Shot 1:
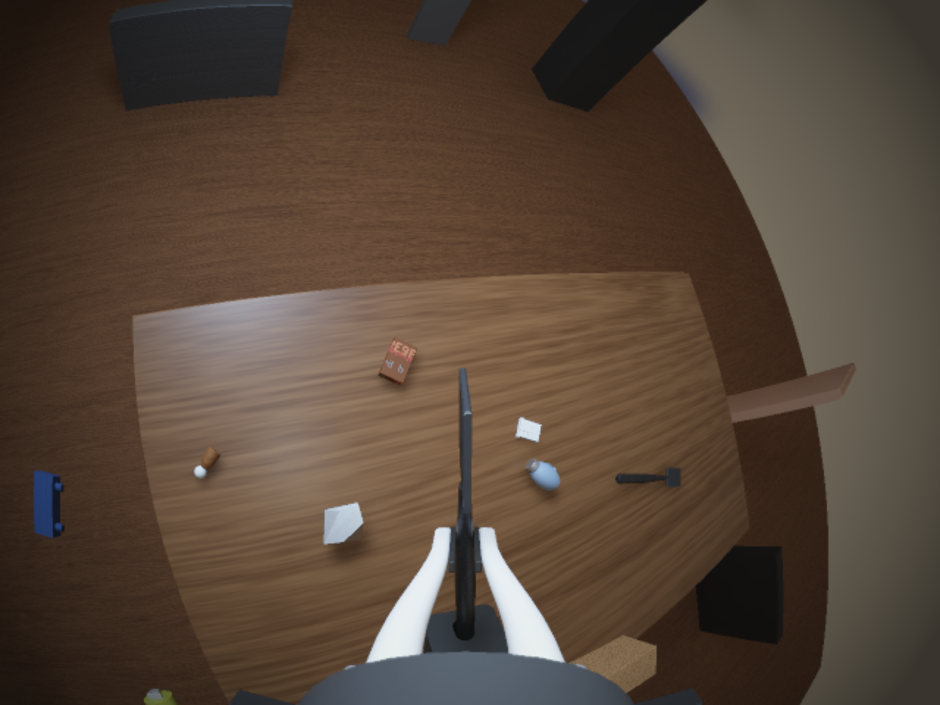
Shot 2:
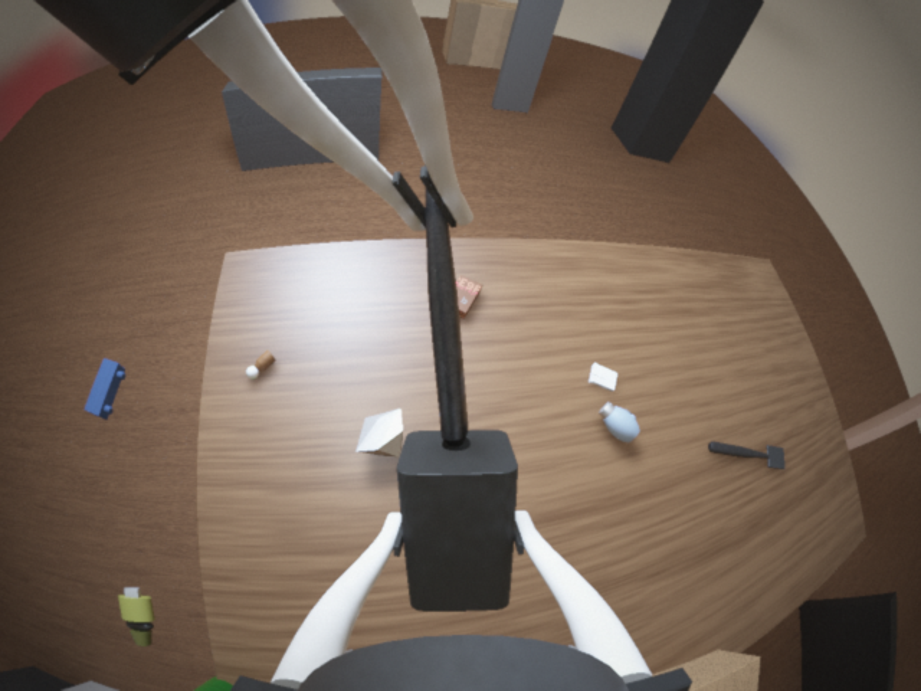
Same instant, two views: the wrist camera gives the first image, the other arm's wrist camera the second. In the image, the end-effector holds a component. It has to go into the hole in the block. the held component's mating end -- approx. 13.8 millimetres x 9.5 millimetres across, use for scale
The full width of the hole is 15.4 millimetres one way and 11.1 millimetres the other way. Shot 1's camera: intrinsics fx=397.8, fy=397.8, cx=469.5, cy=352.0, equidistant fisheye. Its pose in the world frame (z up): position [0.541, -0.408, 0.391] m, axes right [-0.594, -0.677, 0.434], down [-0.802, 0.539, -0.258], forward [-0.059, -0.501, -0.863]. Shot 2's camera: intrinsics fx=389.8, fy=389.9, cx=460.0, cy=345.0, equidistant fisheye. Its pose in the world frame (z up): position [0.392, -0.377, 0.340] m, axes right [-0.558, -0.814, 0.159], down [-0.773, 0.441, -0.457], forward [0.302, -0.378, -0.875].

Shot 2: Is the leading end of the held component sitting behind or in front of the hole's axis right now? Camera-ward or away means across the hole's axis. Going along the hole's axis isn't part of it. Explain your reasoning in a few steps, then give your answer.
Shot 2: leading end at [456, 442], hole at [456, 443]
Shot 1: leading end at [465, 632], hole at [463, 629]
Let g be the gap along the axis, d the offset away from shot 2's camera, and s the offset to the right in shot 2
s ≈ 0.0 mm
In shot 2 it looks 0.0 mm out along the axis: 0.92 g + 0.39 d = 0.0
In shot 1 it looks -1.8 mm out along the axis: 0.49 g + 0.8 d + 0.35 s = -1.8
Solving: g = 1.3 mm, d = -3.0 mm
Answer: In front
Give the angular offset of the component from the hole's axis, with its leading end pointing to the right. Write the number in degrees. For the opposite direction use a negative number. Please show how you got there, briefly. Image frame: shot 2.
Leading end at [456, 442]
50 mm back along its center line: [444, 313]
If it were straight, that would be at [454, 312]
The difference has a component of 9.6 px to the left
At about 2.78 px/mm, that's 9.6 / 2.78 = 3.5 mm
Its back end leans asin(3.5 / 50) = 4° that way, so its leading end points to the right
Answer: 4
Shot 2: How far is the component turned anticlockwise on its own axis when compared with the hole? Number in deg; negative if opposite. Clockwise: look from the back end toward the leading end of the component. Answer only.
-14
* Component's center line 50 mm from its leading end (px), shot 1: [465, 585]
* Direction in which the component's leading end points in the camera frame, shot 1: [-0.01, 0.92, 0.38]
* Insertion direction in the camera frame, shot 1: [-0.07, 0.93, 0.36]
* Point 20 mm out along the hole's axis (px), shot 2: [455, 394]
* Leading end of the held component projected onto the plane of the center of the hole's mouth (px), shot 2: [456, 446]
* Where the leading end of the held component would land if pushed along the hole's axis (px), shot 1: [465, 633]
